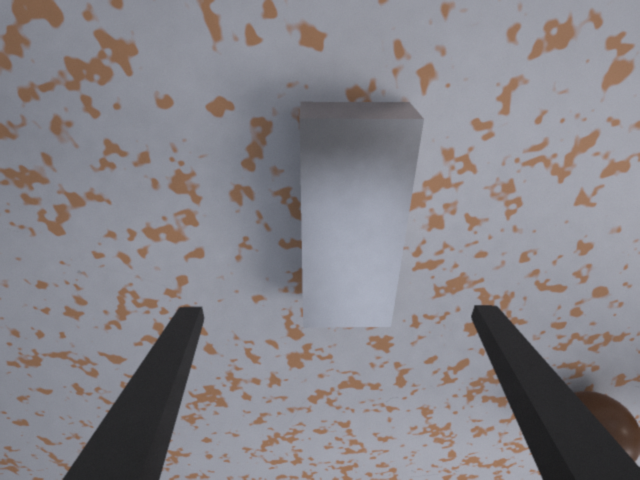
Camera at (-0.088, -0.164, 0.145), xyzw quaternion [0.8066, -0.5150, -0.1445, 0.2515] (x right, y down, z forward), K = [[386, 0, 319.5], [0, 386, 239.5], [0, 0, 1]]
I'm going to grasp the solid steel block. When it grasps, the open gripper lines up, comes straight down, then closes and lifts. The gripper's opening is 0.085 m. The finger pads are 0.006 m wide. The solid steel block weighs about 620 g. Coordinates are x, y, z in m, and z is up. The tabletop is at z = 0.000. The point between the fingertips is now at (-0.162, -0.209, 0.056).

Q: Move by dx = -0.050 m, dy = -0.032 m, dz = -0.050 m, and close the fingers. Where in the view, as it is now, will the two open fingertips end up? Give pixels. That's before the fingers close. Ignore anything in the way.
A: (261, 326) and (428, 325)

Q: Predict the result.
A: The fingers miss it, and close on air.
